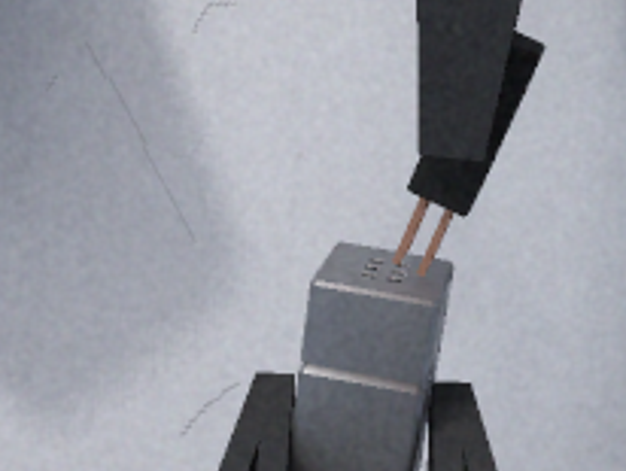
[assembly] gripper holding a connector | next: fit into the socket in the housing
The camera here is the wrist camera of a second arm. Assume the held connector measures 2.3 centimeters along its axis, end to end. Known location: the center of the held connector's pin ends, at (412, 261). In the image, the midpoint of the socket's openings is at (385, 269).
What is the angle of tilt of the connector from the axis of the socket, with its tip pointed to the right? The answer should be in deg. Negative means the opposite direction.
-14
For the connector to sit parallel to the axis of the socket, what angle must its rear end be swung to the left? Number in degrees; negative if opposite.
14
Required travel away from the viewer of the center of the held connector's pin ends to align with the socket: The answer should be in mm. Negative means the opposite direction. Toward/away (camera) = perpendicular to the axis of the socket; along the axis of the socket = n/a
1
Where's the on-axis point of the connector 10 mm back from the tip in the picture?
(454, 167)
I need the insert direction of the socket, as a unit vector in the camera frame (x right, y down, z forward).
[-0.13, 0.91, 0.38]
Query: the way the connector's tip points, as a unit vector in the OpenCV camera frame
[-0.37, 0.83, 0.41]
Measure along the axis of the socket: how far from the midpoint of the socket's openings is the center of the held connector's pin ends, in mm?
1 mm
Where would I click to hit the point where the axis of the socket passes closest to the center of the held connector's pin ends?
(387, 256)
